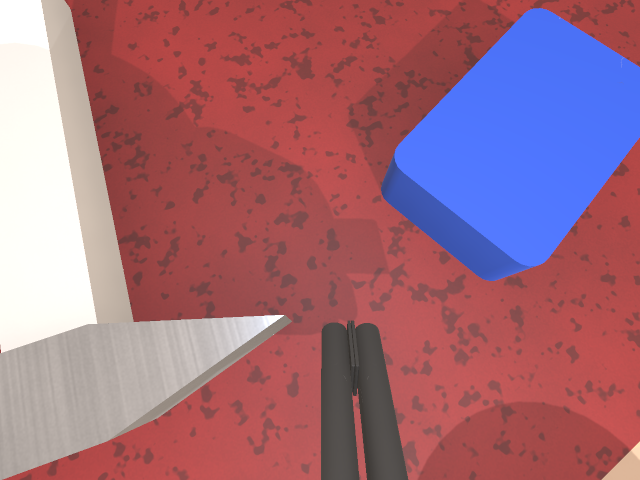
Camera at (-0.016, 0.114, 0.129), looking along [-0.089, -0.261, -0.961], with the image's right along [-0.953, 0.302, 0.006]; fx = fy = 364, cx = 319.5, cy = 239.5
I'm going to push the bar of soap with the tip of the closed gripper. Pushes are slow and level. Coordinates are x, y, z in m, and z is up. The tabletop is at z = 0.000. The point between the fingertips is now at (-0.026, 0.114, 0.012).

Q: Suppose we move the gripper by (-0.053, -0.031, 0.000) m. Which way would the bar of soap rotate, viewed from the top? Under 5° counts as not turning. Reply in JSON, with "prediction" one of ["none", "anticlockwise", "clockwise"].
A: {"prediction": "none"}
